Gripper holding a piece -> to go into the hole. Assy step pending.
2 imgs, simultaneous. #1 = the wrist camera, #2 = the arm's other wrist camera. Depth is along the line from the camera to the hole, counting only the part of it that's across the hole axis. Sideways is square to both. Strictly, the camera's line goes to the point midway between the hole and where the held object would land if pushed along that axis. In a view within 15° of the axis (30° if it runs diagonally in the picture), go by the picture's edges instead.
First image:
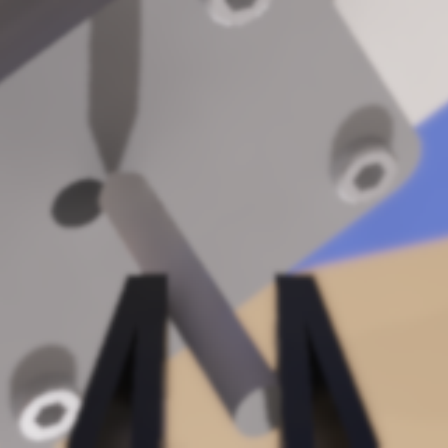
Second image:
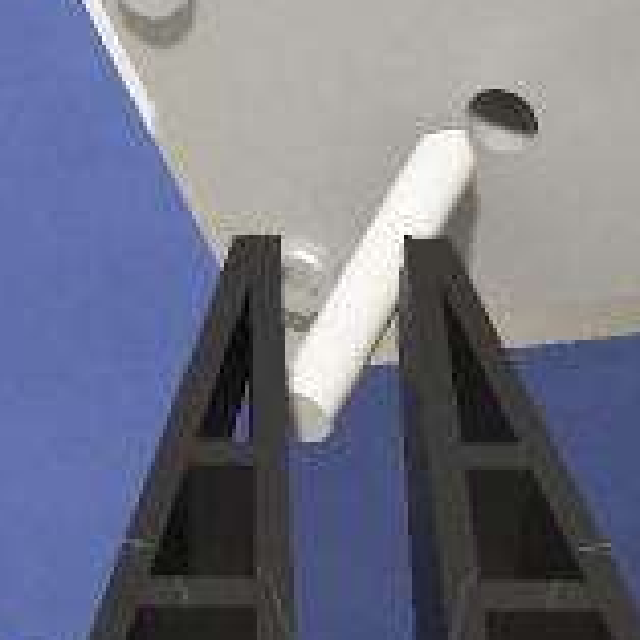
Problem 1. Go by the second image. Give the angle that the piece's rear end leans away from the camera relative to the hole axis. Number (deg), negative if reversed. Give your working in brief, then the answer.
If it were straight, the piece would be seen about 39° from end-on
It's seen about 44° from end-on
Its rear end leans 44 - 39 = 5° farther from the camera, so its tip points closer to the camera
So: 5
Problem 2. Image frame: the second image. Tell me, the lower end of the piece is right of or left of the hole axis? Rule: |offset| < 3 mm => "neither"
neither
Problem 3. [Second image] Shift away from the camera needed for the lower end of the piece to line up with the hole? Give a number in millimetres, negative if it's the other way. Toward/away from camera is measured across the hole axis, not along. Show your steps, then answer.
The second image: tip at (459, 134), hole at (501, 120)
The first image: tip at (113, 177), hole at (80, 203)
Let g be the gap along the axis, d the offset away from the second image's camera, and s the offset to the right in the second image
s ≈ -1.9 mm
In the second image it looks 2.2 mm out along the axis: 0.62 g + 0.78 d + 0.01 s = 2.2
In the first image it looks -0.5 mm out along the axis: 0.71 g - 0.55 d - 0.44 s = -0.5
Solving: g = 0.2 mm, d = 2.7 mm
So: -2.7
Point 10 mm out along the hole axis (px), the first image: (126, 291)
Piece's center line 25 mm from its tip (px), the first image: (248, 389)
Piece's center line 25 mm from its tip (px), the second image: (313, 391)
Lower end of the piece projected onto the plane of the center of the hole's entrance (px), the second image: (460, 133)
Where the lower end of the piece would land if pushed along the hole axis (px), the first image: (112, 175)
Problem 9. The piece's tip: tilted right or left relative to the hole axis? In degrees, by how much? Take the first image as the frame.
Left, 2°
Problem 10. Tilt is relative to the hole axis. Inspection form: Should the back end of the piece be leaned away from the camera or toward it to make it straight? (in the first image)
The back end should be leaned 5° away from the camera.
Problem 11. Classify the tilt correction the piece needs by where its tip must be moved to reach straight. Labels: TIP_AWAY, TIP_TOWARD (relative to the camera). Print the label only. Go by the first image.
TIP_TOWARD
